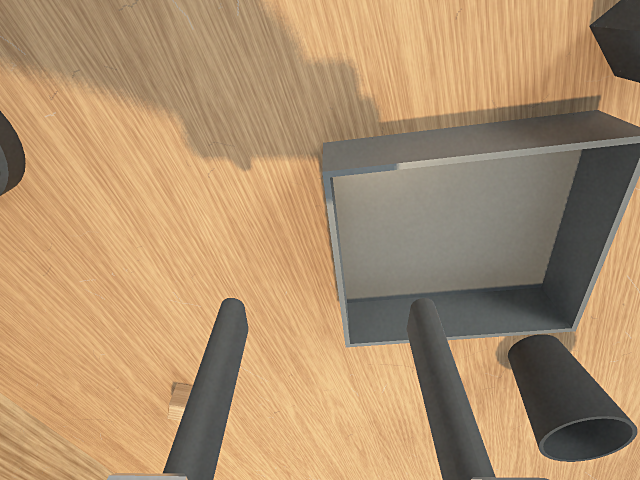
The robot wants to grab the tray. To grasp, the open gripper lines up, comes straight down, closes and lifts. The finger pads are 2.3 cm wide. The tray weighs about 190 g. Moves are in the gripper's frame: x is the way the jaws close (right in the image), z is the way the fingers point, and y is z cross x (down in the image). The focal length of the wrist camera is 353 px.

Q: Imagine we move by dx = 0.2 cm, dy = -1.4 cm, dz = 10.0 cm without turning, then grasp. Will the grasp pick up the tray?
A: Yes.
